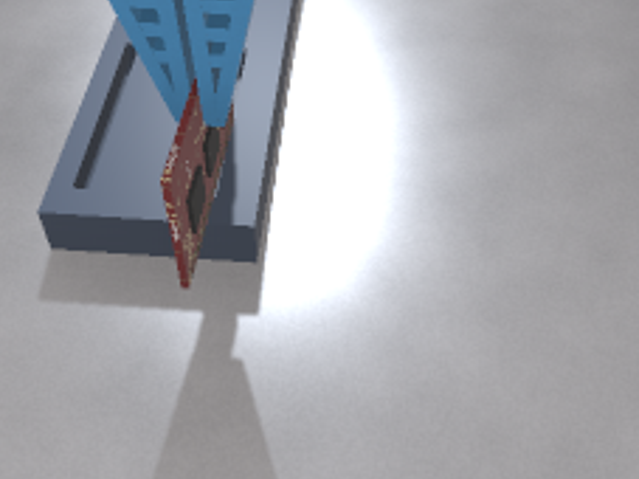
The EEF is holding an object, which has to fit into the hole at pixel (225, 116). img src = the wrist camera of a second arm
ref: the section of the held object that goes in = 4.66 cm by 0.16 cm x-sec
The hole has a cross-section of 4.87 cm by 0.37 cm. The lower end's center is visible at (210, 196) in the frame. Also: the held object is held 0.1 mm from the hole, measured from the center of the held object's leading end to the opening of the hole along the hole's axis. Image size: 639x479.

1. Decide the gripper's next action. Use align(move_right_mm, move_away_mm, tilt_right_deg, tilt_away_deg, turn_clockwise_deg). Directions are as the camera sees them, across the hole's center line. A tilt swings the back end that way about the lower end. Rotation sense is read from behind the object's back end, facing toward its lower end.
align(5.4, 23.9, 0, 0, -2)
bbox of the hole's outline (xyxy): [199, 48, 247, 197]
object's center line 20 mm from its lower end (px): (201, 131)
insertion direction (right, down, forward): [-0.01, 0.71, 0.70]
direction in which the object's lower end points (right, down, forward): [-0.01, 0.71, 0.70]
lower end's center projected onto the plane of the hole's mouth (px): (210, 197)
